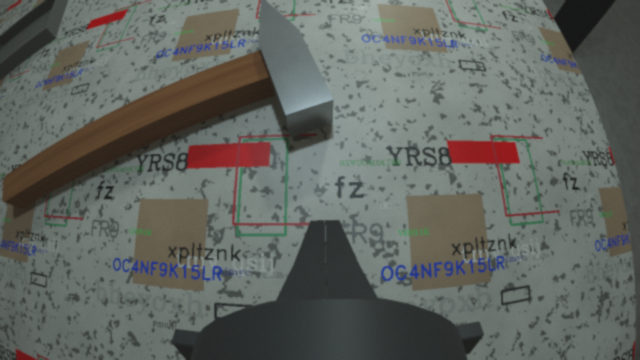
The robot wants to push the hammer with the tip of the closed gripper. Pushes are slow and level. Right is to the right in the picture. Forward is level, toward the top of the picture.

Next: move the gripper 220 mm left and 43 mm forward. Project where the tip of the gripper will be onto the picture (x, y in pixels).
(29, 153)

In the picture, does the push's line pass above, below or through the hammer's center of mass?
Below it

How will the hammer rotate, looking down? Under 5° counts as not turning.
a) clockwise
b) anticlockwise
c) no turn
a

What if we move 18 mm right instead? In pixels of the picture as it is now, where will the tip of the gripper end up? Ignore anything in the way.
(363, 223)

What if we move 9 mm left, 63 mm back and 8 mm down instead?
(305, 356)
